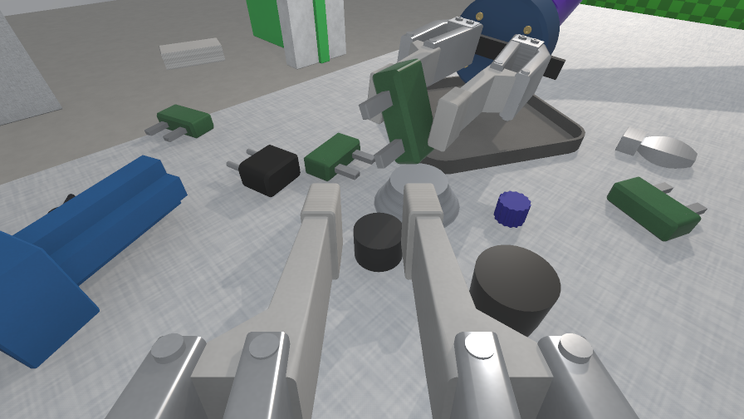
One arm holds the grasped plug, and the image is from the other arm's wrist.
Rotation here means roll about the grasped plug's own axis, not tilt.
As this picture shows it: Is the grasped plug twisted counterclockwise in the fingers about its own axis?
yes
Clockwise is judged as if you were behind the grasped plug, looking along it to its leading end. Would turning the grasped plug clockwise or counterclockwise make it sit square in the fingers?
counterclockwise
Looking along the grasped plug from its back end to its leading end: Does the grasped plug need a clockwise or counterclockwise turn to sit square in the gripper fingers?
counterclockwise
